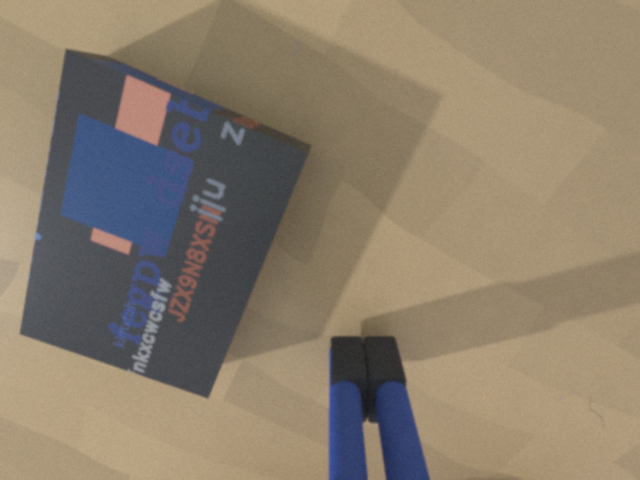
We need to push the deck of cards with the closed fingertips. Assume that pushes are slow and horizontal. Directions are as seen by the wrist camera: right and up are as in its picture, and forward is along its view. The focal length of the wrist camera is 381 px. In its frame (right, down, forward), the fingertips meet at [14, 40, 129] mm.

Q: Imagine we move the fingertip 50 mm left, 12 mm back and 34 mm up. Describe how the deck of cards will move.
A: It slides along with almost no turn.

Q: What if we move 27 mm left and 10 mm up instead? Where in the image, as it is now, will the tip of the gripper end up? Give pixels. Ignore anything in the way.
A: [284, 326]
